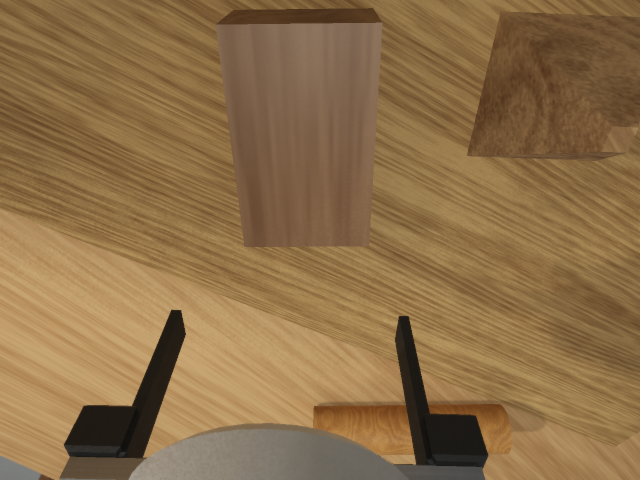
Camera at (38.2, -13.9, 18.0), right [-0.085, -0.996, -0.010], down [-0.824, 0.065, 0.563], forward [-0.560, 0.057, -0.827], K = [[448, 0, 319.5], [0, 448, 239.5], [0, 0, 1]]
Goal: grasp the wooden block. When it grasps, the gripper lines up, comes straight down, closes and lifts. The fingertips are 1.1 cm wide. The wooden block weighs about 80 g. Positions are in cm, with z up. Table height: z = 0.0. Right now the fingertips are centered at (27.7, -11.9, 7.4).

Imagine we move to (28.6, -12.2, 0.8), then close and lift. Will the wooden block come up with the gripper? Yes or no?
Yes

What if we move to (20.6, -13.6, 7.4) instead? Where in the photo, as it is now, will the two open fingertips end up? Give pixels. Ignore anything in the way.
(267, 442) and (434, 446)

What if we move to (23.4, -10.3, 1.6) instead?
(204, 302) and (346, 306)
